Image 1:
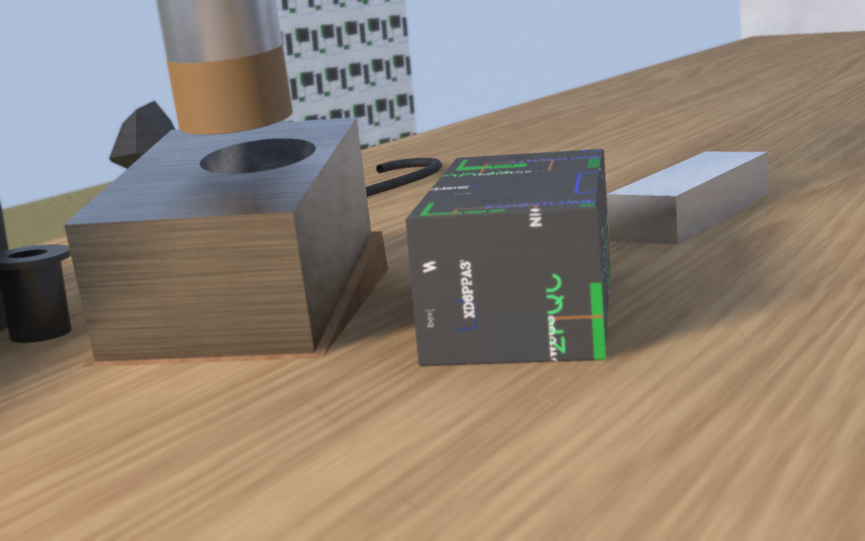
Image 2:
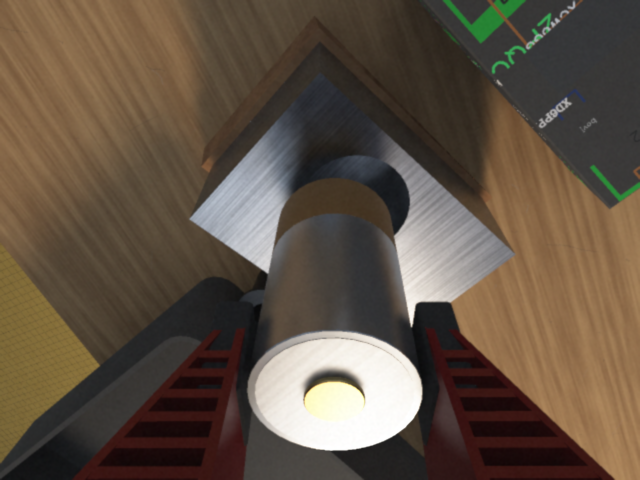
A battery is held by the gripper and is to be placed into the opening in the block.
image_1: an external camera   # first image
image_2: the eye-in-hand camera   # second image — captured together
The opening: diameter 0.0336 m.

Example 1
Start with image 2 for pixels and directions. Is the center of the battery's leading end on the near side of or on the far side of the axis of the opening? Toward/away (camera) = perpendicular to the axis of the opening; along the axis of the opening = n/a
Far side
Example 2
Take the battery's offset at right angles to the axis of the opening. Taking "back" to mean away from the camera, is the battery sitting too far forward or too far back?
too far back
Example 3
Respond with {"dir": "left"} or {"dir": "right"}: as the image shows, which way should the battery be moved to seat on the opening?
{"dir": "right"}
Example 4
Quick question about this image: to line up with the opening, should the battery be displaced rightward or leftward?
It should be displaced rightward.
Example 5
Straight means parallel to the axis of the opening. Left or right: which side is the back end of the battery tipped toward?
Left
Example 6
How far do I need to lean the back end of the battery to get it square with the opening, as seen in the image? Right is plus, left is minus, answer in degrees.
2°
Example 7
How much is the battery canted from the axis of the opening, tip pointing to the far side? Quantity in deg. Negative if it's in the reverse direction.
1
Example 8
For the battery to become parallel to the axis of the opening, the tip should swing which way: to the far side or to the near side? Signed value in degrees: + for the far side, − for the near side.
-1
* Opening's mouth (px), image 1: (258, 155)
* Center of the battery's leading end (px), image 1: (236, 120)
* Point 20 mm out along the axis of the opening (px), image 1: (247, 87)
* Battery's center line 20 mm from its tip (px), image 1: (224, 51)
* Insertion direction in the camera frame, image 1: [0.10, 0.92, 0.37]
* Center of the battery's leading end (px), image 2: (334, 228)
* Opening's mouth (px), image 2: (355, 206)
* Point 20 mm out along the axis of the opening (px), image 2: (359, 242)
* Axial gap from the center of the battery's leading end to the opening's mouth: 9.8 mm
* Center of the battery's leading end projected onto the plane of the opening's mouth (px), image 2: (333, 212)
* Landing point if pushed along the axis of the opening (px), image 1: (241, 153)
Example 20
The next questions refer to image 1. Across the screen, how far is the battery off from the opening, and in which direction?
4.5 mm to the left
